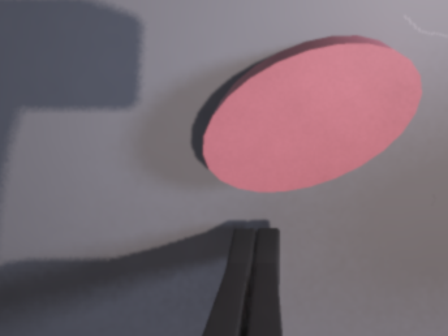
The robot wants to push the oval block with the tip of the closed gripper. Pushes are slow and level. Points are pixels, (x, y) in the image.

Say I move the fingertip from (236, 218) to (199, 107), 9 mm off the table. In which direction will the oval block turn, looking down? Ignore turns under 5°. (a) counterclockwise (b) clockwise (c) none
b
